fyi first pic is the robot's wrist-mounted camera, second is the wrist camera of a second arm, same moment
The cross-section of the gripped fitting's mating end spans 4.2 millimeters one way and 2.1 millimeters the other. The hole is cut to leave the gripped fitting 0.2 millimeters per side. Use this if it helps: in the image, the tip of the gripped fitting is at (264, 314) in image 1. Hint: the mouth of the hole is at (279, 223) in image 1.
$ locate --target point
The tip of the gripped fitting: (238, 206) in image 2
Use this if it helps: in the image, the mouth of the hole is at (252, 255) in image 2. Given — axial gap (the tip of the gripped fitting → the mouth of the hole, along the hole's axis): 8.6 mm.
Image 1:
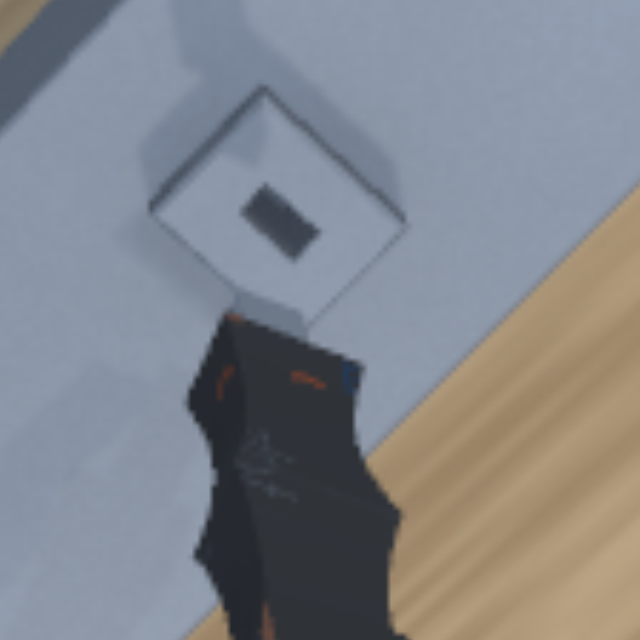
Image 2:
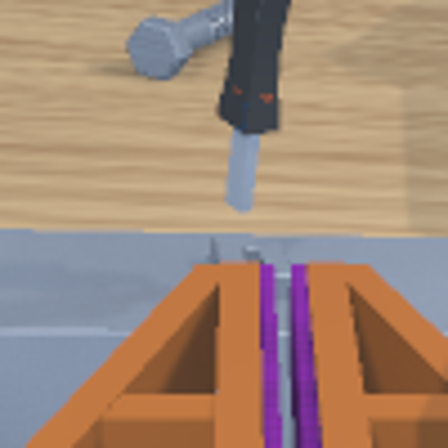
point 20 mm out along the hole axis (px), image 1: (293, 314)
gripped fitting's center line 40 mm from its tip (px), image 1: (301, 568)
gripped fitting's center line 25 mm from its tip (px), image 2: (256, 45)
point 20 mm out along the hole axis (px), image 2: (266, 131)
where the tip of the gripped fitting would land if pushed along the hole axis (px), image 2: (232, 259)
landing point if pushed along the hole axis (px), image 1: (259, 275)
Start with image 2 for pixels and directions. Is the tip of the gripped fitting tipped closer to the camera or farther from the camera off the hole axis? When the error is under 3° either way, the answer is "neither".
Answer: neither
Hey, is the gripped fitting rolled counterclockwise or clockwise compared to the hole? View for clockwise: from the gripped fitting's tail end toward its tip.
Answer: counterclockwise
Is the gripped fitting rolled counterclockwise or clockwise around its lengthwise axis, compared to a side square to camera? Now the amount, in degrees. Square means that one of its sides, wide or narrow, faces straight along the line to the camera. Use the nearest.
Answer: Hard to tell from this view: somewhere between 19° clockwise and 53° counterclockwise. I'd look again from closer, or from another side.
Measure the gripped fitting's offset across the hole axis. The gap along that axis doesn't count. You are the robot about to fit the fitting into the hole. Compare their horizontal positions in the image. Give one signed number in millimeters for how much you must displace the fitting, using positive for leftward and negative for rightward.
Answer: -3.0 mm
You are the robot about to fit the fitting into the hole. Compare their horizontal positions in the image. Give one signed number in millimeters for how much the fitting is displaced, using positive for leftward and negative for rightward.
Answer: +3.0 mm
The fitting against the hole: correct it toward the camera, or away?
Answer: away
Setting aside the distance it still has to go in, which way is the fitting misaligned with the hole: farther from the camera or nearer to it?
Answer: Nearer
